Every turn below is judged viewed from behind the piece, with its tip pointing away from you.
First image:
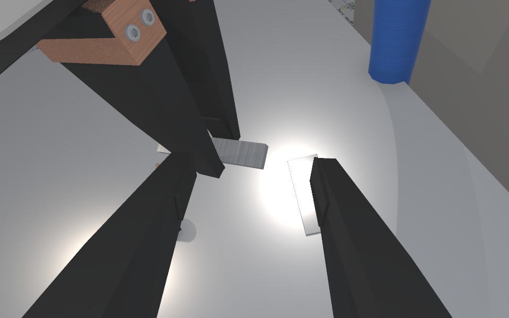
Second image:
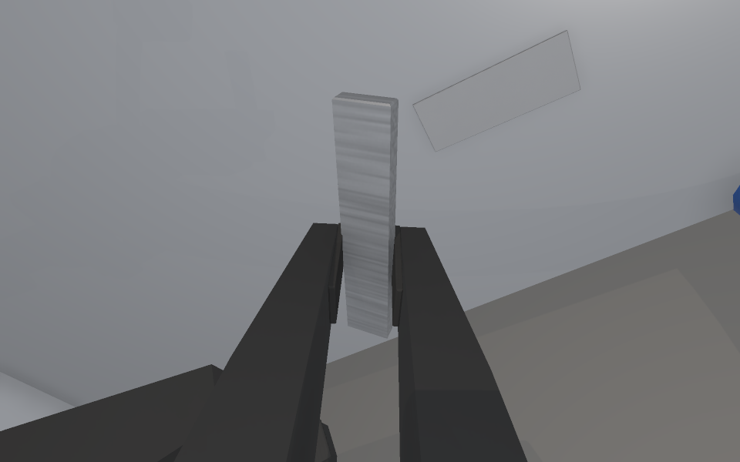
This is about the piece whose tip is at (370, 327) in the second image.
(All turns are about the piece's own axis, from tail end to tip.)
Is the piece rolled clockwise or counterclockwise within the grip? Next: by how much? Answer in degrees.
Clockwise, 21 deg
